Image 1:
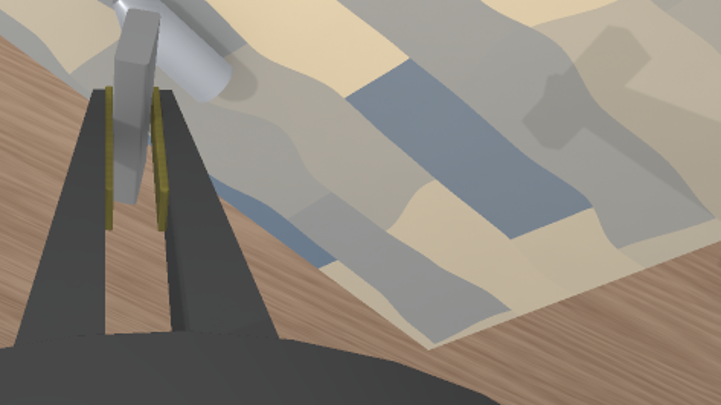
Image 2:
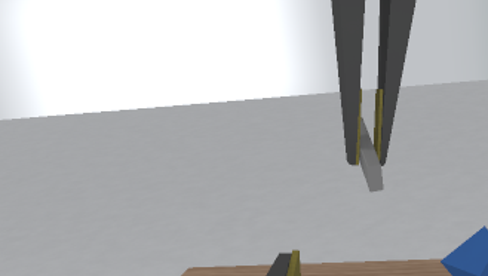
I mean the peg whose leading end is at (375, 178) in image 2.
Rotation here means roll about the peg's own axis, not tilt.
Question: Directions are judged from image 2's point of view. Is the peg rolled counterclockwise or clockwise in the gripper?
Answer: counterclockwise
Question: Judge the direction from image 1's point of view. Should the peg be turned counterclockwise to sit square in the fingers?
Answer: yes
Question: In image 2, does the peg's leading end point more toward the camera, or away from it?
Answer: toward
